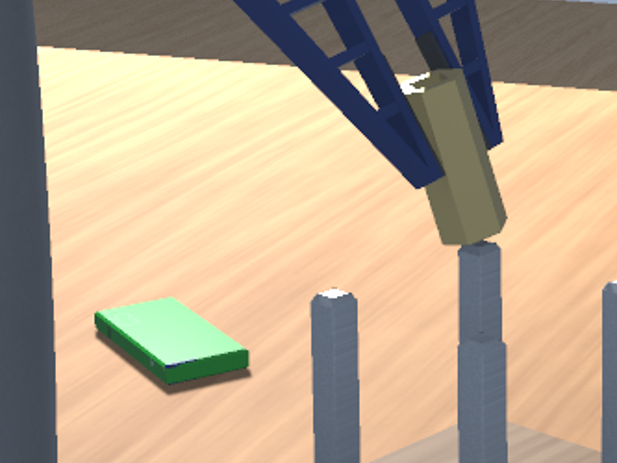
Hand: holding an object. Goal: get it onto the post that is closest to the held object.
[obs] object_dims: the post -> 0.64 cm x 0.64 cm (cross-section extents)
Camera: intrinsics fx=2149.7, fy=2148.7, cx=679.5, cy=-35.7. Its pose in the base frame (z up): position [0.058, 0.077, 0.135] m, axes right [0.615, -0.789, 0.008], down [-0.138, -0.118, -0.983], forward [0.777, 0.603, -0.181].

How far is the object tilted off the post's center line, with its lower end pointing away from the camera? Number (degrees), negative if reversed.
2
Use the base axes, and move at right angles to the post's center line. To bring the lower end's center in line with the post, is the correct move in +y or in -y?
-y
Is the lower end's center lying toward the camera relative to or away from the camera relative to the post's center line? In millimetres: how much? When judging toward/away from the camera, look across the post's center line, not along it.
1 mm away
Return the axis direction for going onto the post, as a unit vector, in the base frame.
[0.00, 0.00, -1.00]
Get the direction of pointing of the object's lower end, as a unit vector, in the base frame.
[0.21, -0.18, -0.96]
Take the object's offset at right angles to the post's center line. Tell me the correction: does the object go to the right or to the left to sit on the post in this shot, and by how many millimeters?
To the right, 1 millimeter
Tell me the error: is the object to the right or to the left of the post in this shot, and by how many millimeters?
To the left, 1 millimeter
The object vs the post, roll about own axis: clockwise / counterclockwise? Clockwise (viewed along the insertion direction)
clockwise
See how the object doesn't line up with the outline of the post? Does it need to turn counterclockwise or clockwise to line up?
counterclockwise
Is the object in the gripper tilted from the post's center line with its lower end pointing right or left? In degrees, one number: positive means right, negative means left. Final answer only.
16
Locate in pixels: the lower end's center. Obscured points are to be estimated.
(475, 232)
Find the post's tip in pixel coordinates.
(479, 243)
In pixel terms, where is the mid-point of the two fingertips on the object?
(461, 165)
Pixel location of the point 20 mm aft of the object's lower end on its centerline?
(447, 140)
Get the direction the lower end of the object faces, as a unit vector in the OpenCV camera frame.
[0.26, 0.94, 0.23]
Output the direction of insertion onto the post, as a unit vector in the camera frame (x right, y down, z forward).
[-0.01, 0.98, 0.18]
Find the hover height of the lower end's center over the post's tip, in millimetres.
2
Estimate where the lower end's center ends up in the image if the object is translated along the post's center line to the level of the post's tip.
(475, 241)
